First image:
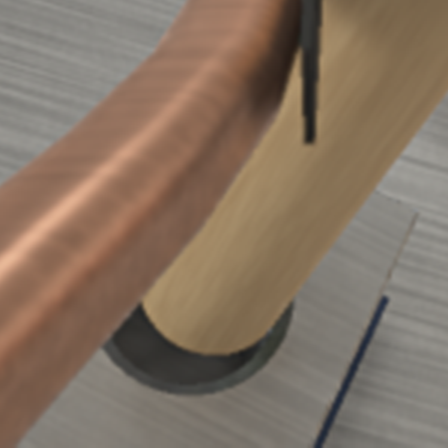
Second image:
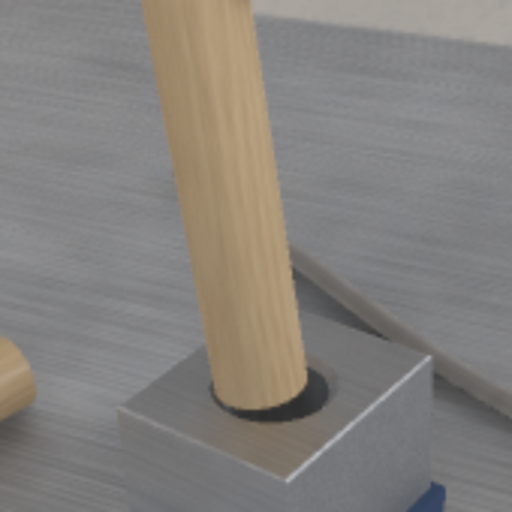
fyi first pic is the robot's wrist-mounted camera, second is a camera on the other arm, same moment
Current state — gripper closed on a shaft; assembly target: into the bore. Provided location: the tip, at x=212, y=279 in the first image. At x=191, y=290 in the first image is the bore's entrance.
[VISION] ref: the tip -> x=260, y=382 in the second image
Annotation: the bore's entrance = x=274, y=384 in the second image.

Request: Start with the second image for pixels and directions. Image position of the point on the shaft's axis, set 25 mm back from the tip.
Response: x=238, y=250
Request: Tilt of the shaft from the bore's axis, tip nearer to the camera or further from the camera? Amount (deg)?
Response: Nearer, 2°
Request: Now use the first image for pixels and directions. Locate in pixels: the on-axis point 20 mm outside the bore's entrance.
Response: x=216, y=214
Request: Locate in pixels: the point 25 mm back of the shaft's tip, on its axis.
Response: x=273, y=184
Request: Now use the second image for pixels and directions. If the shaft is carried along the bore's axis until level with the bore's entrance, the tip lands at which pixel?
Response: x=261, y=387
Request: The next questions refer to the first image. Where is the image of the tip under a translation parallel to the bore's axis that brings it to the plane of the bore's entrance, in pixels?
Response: x=211, y=282
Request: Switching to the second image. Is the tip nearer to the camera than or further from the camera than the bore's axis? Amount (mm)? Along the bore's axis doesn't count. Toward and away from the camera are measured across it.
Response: 0 mm
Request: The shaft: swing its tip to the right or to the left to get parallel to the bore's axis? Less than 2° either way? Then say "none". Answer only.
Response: Left
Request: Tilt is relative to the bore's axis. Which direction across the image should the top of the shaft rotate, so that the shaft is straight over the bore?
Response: Right
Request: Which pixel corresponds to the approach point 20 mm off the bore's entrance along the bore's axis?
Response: x=268, y=281
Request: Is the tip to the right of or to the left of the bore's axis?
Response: Left
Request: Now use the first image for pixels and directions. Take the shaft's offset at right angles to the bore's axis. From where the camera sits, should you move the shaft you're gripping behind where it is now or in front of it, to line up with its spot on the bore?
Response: In front
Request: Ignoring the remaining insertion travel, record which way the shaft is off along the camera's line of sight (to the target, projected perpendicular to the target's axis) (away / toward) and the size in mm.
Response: Away, 1 mm
